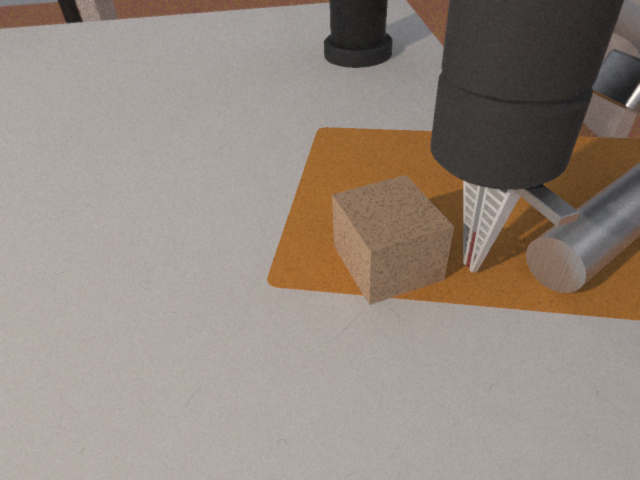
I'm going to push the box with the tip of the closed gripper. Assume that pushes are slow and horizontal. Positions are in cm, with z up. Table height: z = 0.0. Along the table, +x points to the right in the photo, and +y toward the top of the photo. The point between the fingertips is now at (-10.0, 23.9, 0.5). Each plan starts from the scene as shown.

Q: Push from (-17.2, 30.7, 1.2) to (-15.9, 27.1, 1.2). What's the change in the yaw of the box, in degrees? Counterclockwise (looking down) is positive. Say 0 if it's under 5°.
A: 0

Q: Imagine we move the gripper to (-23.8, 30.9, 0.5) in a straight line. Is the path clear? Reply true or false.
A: false

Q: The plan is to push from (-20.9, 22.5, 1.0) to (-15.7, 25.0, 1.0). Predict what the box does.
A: It slides along with almost no turn.

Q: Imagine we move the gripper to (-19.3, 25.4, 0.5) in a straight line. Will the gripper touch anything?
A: Yes

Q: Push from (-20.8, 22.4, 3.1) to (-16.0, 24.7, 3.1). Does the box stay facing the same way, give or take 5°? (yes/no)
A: yes

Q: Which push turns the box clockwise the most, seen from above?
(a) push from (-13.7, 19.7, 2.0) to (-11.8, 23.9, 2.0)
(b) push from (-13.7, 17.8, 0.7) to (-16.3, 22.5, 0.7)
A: (b)
